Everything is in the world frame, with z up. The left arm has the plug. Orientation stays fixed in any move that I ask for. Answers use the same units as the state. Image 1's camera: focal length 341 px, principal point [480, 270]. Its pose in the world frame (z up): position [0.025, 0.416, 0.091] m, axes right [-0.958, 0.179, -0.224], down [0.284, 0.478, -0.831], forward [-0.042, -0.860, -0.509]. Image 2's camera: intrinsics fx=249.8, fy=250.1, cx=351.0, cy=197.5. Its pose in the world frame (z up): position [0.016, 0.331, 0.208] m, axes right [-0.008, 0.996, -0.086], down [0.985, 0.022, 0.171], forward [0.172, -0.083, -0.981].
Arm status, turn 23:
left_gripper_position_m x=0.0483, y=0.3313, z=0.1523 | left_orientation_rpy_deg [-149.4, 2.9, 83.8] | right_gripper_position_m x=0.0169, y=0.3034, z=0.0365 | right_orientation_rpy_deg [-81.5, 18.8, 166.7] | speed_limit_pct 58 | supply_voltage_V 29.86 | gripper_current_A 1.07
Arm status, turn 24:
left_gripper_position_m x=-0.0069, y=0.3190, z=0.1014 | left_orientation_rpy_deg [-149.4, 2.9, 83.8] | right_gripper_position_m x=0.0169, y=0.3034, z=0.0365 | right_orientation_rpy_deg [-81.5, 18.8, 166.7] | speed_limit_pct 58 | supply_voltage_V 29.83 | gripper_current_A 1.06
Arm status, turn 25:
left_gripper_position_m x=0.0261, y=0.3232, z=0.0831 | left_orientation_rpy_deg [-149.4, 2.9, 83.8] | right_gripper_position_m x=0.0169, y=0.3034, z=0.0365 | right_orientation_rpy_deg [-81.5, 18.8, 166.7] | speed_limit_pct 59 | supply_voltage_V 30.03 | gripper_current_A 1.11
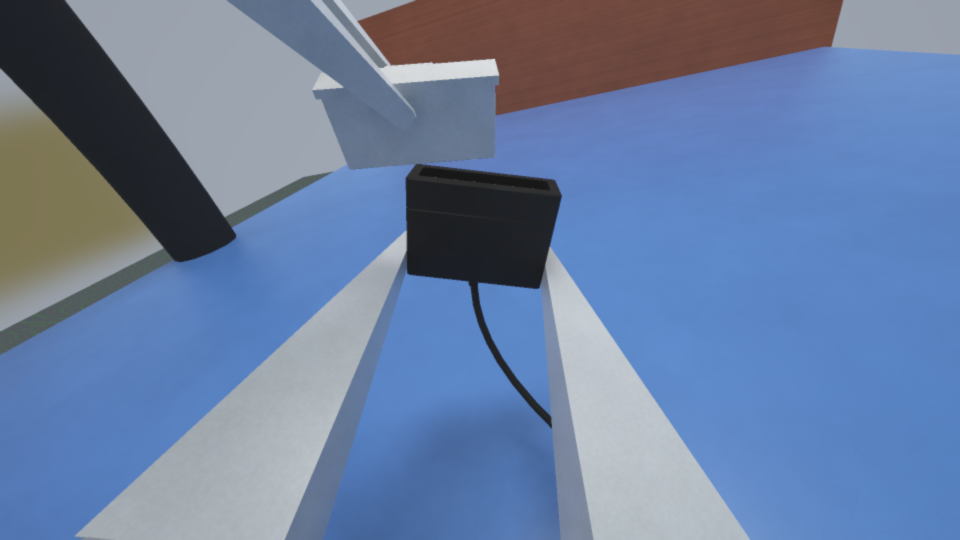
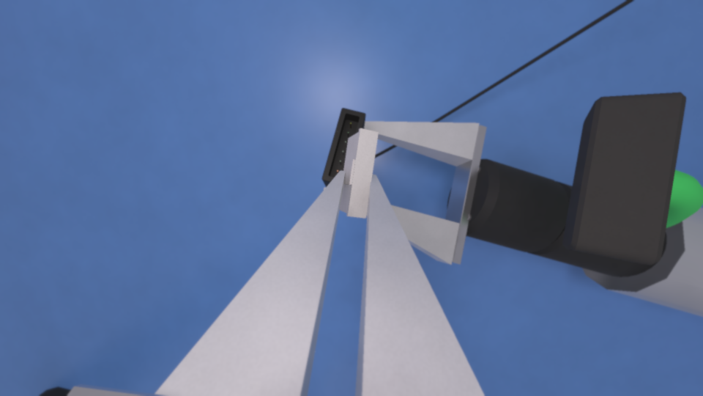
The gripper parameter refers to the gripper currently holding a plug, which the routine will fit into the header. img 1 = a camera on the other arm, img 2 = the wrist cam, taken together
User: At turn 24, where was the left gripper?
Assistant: x=-0.0069, y=0.3190, z=0.1014

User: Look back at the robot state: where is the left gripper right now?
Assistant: x=0.0261, y=0.3232, z=0.0831

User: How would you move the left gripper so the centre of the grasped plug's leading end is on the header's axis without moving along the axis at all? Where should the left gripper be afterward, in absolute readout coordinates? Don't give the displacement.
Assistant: x=0.0081, y=0.3189, z=0.0775

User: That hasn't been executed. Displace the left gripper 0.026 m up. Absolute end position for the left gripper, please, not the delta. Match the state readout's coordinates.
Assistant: x=0.0261, y=0.3232, z=0.1091
